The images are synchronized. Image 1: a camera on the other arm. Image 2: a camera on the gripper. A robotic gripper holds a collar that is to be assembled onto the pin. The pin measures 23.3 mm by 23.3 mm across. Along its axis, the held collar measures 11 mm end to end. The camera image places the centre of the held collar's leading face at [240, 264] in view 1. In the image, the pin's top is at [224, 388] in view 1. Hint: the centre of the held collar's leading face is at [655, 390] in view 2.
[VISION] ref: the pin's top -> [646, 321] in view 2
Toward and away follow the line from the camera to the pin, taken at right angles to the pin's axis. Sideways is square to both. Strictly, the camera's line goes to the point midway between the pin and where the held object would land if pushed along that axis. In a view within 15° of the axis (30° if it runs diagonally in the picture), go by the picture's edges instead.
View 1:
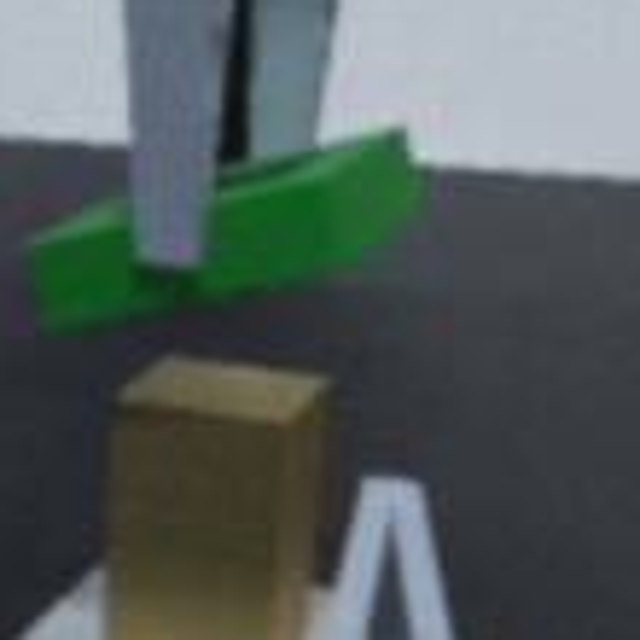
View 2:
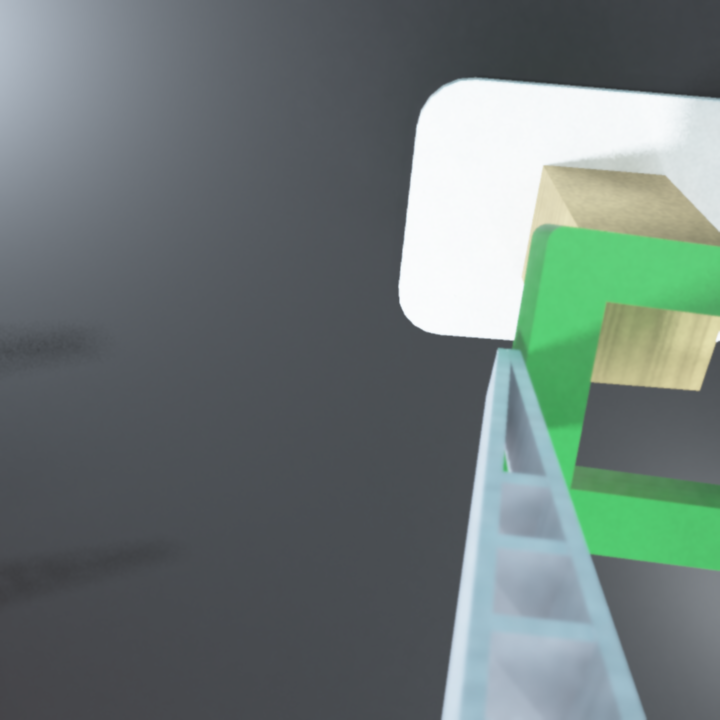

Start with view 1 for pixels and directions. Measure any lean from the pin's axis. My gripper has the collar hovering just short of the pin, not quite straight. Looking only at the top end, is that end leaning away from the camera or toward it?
Away from the camera.
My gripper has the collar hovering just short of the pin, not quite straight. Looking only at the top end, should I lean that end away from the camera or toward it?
Toward the camera.
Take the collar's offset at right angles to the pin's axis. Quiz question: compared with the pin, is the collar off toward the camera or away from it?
Toward it
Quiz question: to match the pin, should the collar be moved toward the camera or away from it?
Away from it
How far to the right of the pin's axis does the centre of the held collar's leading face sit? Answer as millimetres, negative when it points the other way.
1.0
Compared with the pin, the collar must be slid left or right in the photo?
Left
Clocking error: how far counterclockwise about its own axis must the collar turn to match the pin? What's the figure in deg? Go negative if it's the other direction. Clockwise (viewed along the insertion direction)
3
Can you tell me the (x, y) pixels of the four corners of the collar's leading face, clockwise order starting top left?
[39, 332], [152, 262], [427, 201], [350, 266]
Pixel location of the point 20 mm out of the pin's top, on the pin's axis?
[235, 239]
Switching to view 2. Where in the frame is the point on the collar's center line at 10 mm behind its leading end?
[681, 409]
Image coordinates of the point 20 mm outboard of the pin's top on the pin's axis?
[687, 390]
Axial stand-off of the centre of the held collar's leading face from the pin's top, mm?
17.6 mm
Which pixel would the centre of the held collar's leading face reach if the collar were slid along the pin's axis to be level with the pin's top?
[622, 329]
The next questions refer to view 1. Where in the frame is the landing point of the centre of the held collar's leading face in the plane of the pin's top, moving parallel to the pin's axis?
[231, 396]
